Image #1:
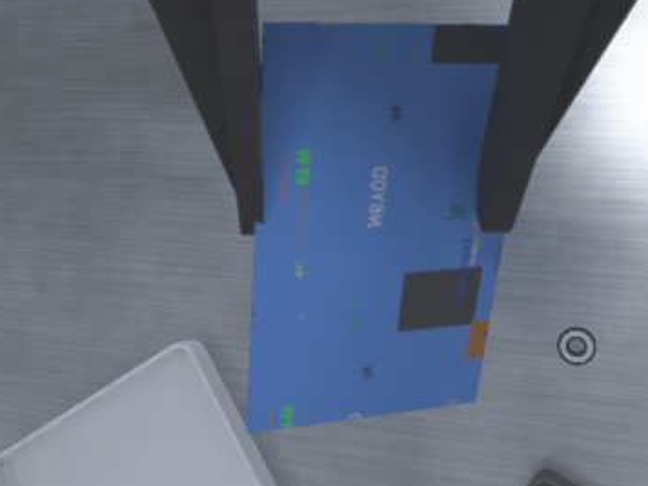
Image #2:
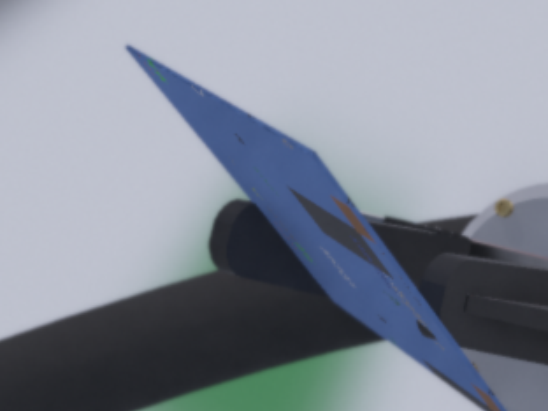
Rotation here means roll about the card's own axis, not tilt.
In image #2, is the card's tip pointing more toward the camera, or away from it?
toward
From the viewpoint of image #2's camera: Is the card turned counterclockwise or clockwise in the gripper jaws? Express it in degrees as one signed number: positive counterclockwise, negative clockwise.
-17
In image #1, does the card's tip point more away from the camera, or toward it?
away
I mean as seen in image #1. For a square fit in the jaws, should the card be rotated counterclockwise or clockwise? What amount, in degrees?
17° clockwise
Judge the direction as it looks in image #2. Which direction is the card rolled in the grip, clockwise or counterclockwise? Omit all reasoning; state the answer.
clockwise
